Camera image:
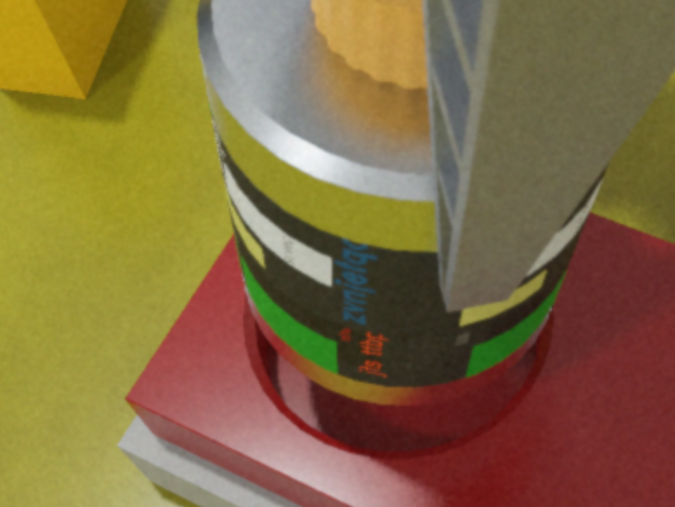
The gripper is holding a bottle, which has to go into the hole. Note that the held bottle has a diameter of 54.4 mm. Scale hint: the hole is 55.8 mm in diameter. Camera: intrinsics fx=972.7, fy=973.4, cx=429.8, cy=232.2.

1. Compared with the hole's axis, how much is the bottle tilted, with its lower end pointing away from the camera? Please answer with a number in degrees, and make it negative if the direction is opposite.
-0.8
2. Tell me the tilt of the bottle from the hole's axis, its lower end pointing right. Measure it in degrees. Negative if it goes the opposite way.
-5.0
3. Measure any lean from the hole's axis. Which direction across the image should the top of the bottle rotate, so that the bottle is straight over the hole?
Left
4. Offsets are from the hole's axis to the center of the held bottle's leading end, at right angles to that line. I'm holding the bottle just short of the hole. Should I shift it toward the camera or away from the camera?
I should shift it away from the camera.
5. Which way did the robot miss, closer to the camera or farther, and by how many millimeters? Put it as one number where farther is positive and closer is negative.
-0.7 mm
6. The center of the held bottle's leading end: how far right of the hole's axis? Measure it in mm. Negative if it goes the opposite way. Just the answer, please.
+1.2
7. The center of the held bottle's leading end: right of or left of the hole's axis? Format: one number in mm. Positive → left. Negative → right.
-1.2
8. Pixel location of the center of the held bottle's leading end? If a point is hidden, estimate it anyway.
[401, 262]
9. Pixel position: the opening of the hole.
[398, 306]
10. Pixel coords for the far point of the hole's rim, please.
[387, 186]
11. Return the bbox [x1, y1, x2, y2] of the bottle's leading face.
[256, 147, 543, 397]
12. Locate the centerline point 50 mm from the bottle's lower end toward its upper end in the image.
[418, 75]
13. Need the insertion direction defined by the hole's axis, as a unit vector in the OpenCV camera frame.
[0.01, 0.50, 0.86]
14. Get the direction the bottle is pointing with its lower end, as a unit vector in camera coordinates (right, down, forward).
[-0.07, 0.52, 0.85]
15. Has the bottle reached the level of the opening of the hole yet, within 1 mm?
no
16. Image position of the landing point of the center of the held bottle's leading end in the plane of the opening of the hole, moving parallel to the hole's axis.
[404, 309]
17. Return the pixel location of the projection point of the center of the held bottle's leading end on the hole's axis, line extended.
[393, 260]
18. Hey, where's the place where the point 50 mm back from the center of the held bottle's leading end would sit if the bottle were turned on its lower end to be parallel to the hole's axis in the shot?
[386, 81]
